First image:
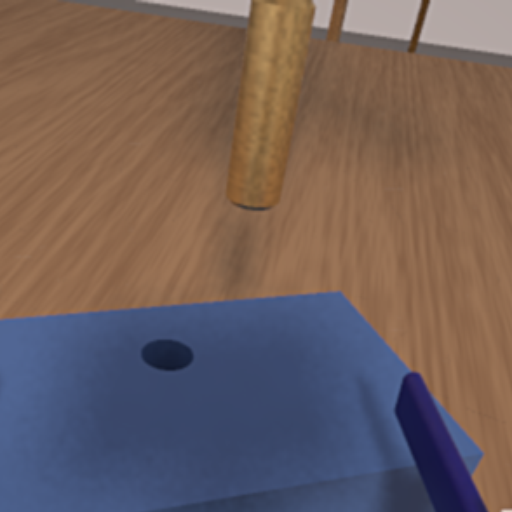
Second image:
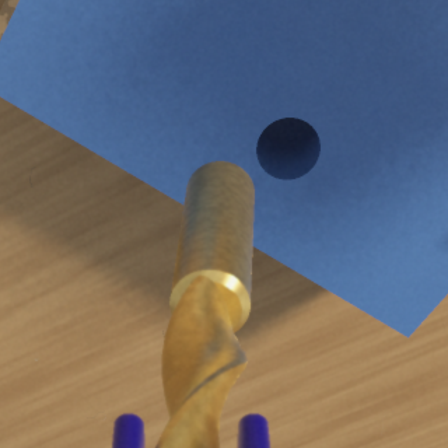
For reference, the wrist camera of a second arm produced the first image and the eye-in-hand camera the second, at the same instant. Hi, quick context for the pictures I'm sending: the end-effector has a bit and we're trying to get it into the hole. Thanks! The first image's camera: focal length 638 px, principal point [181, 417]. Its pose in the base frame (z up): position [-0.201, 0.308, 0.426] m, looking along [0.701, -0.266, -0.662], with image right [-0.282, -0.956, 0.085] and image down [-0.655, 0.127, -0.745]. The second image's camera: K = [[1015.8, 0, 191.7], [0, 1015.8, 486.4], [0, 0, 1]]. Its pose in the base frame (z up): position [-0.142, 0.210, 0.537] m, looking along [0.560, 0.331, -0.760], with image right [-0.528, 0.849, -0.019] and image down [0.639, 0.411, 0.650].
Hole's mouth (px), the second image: [288, 149]
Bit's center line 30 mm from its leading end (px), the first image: [277, 43]
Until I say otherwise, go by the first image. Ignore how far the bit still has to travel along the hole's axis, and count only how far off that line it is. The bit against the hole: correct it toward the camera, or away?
toward the camera
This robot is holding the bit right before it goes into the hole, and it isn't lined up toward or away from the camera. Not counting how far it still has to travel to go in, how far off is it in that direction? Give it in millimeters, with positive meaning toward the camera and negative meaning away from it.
-7 mm
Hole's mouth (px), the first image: [167, 354]
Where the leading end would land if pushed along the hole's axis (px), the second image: [220, 109]
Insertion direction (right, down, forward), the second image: [0.02, -0.65, 0.76]
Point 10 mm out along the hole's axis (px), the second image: [291, 169]
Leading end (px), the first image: [251, 202]
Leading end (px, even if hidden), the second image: [220, 190]
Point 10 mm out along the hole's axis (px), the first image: [170, 320]
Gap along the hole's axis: 38 mm
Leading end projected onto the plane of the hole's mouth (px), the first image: [228, 346]
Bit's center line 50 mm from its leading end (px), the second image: [204, 359]
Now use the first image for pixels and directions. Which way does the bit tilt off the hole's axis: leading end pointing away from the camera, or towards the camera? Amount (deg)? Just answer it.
Towards, 3 degrees
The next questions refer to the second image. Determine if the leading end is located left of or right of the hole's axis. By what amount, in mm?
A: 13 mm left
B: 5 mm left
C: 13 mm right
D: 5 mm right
A
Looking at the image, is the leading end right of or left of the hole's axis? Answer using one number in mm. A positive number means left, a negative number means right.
13
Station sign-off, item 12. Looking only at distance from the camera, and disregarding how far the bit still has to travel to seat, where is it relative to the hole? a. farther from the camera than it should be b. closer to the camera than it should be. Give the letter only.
b
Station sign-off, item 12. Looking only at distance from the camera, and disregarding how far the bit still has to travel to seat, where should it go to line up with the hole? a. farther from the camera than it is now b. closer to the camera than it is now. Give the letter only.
a
